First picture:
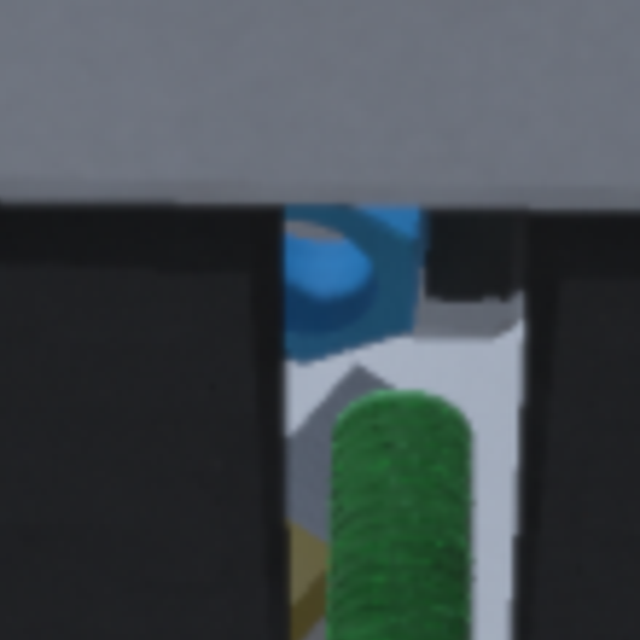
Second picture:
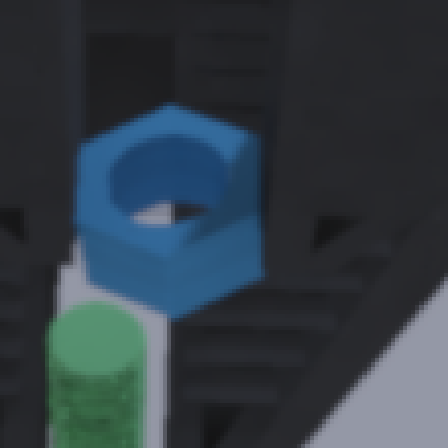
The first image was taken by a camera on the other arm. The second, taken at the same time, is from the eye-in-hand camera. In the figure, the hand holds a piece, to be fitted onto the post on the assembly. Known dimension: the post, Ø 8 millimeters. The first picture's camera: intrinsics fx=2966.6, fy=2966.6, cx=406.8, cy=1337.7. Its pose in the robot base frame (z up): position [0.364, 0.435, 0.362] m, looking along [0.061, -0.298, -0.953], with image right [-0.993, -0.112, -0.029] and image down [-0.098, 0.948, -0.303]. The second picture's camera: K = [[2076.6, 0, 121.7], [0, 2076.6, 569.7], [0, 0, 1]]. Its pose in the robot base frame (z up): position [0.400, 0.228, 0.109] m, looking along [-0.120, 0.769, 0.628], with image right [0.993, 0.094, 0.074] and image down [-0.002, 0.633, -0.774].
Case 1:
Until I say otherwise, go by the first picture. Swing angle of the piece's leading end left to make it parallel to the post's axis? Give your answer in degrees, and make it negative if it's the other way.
-6

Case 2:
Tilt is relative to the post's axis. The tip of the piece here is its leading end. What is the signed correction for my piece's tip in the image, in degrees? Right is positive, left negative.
6°

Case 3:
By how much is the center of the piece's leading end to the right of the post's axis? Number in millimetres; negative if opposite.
-5.9

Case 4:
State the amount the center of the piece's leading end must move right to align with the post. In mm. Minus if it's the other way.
5.9

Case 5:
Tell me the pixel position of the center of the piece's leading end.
x=299, y=278

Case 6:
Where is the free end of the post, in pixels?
x=402, y=435

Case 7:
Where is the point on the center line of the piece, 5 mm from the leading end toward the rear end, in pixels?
x=311, y=209

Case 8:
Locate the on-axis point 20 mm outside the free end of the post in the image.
x=406, y=160

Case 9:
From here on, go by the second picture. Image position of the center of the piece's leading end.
x=176, y=245

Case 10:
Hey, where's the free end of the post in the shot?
x=96, y=338

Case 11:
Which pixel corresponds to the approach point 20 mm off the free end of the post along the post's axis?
x=94, y=157

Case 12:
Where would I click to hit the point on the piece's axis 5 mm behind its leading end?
x=170, y=197

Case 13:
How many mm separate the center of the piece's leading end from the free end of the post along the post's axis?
10.6 mm

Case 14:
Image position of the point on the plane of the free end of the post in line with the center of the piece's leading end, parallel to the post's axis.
x=172, y=336

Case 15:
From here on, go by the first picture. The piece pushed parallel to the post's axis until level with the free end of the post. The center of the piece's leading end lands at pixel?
x=294, y=428

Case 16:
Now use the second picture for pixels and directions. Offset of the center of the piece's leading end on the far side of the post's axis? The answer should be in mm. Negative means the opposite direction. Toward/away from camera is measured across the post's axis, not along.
0.3

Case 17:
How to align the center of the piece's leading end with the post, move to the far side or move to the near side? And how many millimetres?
0.3 mm to the near side

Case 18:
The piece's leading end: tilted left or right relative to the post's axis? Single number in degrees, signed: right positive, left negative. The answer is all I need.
6
